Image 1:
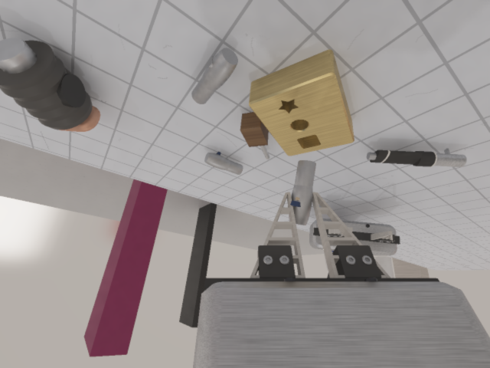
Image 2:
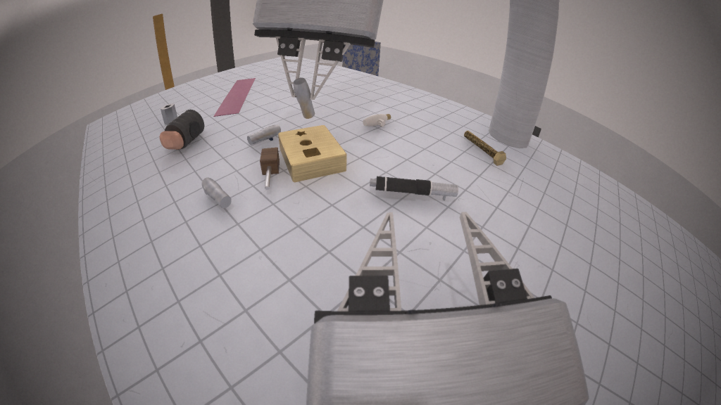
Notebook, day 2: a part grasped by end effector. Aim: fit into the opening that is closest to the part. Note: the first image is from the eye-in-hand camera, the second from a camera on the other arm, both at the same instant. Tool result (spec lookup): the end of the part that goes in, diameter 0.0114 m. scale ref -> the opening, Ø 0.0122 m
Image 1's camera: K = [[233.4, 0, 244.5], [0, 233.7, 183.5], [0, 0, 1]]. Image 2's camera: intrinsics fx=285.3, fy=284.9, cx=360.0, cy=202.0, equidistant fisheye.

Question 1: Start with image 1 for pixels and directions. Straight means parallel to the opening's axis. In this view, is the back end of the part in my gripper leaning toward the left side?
Yes
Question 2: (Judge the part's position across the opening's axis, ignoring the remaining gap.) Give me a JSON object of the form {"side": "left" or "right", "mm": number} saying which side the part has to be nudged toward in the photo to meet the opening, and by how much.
{"side": "left", "mm": 4.5}
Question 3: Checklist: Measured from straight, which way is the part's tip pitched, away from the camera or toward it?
The tip is pitched 17.6° toward the camera.
